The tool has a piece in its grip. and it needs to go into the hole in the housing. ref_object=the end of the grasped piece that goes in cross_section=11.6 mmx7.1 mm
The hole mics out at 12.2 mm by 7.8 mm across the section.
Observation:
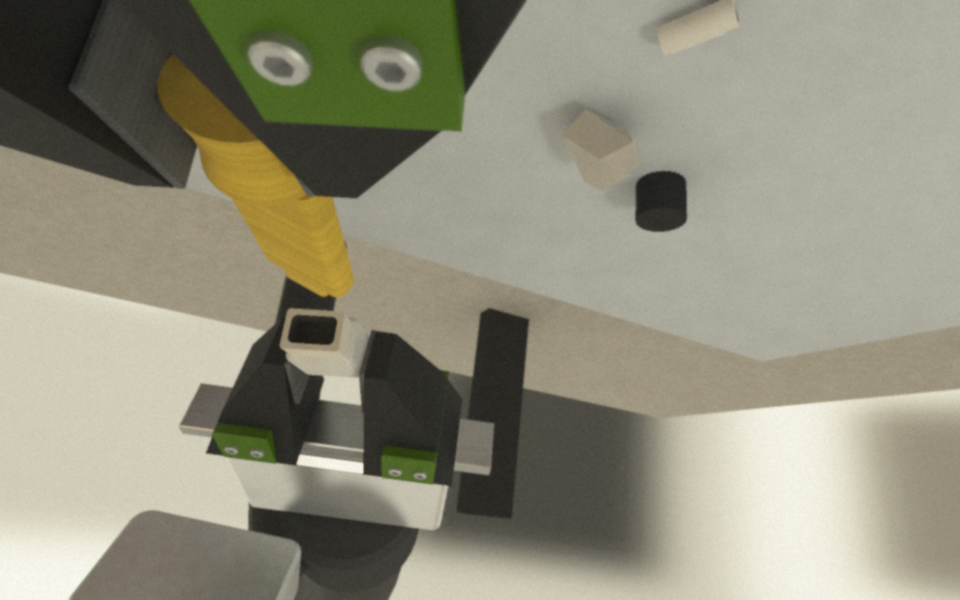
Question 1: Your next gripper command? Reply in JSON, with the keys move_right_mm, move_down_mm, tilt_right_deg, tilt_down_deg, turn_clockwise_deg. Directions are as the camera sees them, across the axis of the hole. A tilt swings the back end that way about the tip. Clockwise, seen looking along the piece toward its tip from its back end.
{"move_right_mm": -3.8, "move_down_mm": 8.9, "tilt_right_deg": -8, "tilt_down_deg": 0, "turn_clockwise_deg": -24}

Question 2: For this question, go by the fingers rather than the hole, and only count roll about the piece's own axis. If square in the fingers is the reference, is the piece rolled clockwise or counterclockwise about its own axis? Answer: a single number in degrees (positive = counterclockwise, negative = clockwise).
-24

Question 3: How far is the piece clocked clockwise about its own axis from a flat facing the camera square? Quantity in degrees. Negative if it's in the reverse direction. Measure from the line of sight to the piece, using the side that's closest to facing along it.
-35

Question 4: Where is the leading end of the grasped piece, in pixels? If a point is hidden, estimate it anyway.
(314, 276)

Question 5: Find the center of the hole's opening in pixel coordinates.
(312, 329)

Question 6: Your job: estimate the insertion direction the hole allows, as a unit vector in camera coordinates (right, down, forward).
[0.03, 0.37, 0.93]

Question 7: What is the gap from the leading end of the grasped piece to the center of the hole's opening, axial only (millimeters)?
14

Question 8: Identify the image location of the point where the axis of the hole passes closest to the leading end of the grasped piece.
(293, 311)

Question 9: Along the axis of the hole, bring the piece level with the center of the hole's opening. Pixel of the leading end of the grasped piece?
(330, 297)

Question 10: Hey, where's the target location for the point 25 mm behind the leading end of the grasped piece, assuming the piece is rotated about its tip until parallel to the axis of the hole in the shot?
(273, 224)

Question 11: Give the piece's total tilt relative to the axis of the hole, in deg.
8
